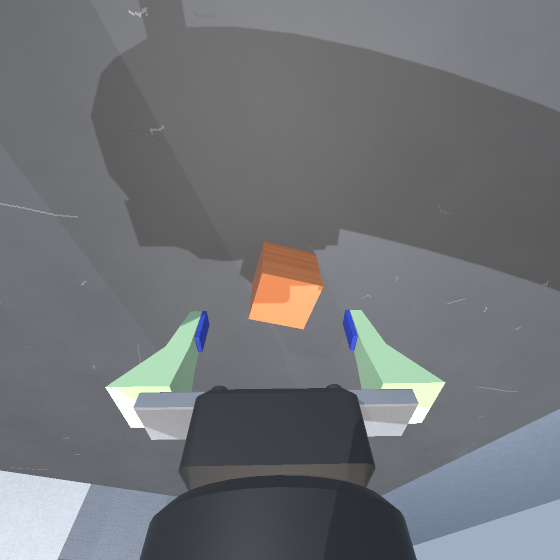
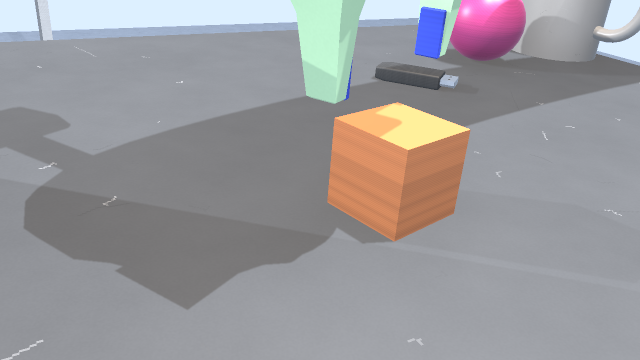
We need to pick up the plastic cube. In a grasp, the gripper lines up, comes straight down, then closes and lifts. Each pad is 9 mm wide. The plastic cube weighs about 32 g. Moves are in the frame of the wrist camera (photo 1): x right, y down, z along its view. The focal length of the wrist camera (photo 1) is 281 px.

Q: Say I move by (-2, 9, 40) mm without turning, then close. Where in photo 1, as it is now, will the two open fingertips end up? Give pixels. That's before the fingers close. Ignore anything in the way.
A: (221, 323) and (326, 321)

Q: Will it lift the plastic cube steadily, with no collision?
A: No.
